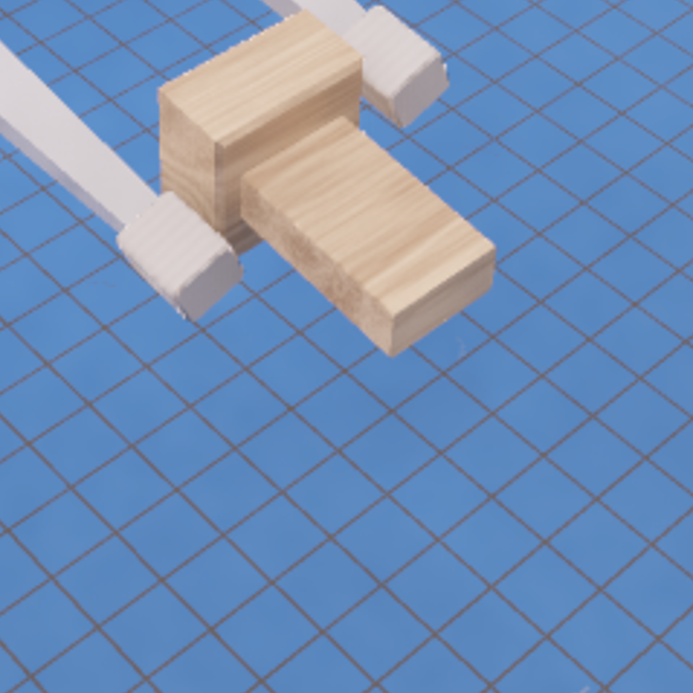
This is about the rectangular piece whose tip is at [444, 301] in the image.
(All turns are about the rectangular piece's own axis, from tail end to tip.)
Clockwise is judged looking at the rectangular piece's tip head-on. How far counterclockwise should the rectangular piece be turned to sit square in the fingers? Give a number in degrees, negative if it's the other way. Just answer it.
20
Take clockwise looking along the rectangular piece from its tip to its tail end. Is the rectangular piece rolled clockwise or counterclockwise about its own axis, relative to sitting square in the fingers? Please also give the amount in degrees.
clockwise, 20°
